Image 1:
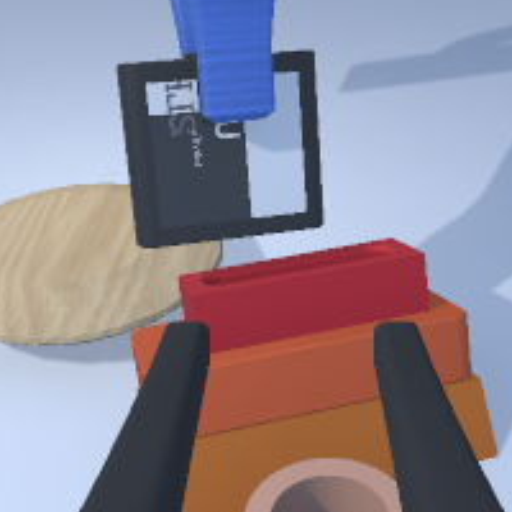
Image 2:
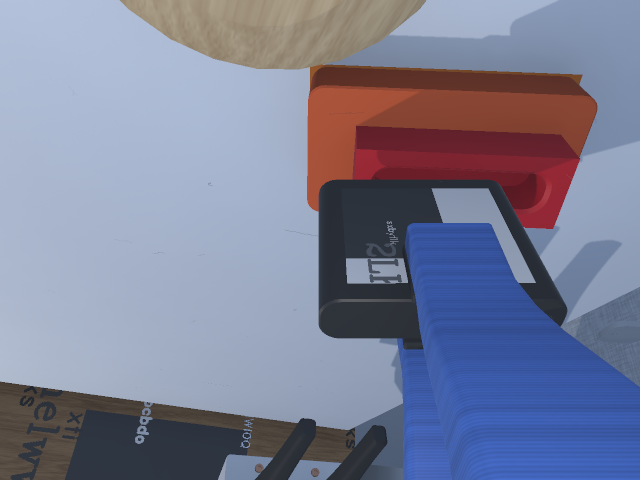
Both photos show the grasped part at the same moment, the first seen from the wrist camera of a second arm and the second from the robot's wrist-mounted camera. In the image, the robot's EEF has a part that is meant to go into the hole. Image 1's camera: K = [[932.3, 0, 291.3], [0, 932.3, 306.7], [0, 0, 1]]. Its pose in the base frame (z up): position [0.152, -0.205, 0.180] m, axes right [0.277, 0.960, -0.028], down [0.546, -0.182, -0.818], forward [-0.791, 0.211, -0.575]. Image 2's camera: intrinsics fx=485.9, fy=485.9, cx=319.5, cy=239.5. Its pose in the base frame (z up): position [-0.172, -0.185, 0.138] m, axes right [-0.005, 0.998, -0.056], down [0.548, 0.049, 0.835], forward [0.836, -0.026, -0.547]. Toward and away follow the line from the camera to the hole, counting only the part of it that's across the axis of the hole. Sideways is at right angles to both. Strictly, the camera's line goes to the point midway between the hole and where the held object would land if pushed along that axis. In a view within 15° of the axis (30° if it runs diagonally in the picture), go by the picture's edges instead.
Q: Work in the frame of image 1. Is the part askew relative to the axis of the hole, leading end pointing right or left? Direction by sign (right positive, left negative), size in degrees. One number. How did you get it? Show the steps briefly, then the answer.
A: Leading end at x=231, y=234
20 mm back along its center line: x=225, y=160
If it were straight, that would be at x=221, y=161
The difference has a component of 4.1 px right
At about 3.76 px/mm, that's 4.1 / 3.76 = 1.1 mm
Its back end leans asin(1.1 / 20) = 3° that way, so its leading end points left
Final answer: -3
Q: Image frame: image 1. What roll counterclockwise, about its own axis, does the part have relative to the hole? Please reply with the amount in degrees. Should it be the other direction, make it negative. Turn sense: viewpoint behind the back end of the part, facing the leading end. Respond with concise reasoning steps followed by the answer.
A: Across its leading end, its midline runs from x=138, y=245 to x=320, y=223
Matched to the hole, that would run from x=138, y=245 to x=321, y=223
So it's rolled about 1° counterclockwise
Final answer: 1
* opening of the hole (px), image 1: x=298, y=264
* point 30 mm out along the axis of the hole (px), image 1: x=285, y=156
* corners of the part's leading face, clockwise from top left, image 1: x=136, y=241, x=314, y=220, x=326, y=227, x=141, y=249
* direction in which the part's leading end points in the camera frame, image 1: [0.06, 0.96, 0.28]
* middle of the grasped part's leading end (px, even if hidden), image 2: x=409, y=197
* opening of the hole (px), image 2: x=459, y=190
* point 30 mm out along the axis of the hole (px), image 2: x=480, y=252
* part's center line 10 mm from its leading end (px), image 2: x=414, y=217
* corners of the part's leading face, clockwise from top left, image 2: x=320, y=180, x=503, y=180, x=494, y=213, x=320, y=213
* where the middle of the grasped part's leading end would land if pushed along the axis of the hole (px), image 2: x=406, y=178
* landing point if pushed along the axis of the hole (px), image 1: x=237, y=272
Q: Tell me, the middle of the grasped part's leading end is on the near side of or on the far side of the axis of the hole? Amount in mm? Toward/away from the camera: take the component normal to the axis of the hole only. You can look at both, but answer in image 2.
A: near side, 9.5 mm
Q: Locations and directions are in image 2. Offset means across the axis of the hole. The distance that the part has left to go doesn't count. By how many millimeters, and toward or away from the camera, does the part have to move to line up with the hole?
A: 9.5 mm away from the camera.
